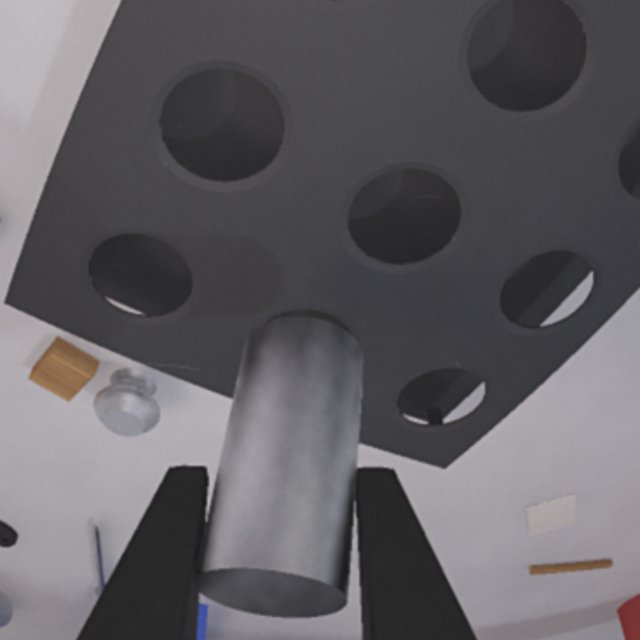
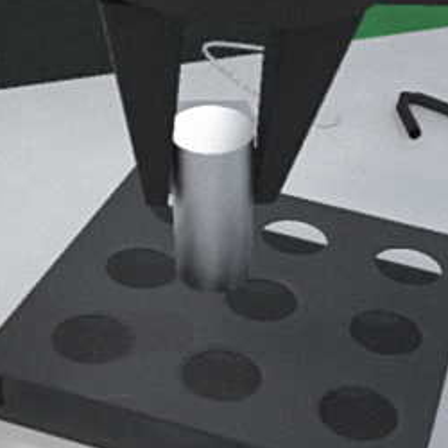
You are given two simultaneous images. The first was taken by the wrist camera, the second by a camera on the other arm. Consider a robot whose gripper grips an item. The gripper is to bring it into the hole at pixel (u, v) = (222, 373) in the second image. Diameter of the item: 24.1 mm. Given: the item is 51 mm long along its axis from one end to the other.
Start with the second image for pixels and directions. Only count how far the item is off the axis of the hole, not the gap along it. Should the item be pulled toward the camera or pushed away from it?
pulled
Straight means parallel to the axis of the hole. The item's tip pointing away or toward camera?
away
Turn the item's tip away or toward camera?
toward
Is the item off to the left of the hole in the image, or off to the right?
It's off to the left.
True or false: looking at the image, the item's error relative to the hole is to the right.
False
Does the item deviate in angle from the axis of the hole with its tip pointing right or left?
right
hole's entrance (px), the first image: [303, 348]
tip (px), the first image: [303, 357]
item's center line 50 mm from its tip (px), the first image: [270, 592]
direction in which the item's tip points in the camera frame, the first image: [0.11, -0.58, 0.81]
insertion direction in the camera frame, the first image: [0.00, -0.52, 0.85]
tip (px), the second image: [213, 268]
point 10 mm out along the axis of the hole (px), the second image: [225, 348]
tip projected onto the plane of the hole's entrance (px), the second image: [207, 330]
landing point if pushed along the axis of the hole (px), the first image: [302, 280]
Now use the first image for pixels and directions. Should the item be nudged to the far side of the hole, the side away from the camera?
Yes
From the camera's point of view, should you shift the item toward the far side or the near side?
The far side
